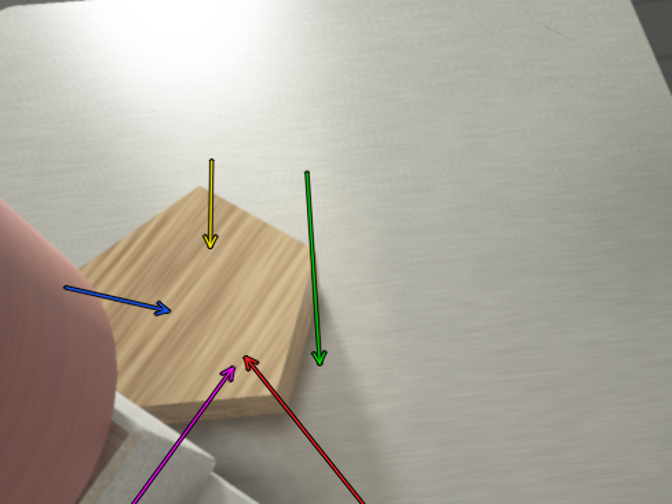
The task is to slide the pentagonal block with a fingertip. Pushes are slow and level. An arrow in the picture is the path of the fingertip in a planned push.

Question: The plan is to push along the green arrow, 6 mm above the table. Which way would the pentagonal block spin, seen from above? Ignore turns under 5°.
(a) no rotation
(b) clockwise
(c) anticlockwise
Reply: b
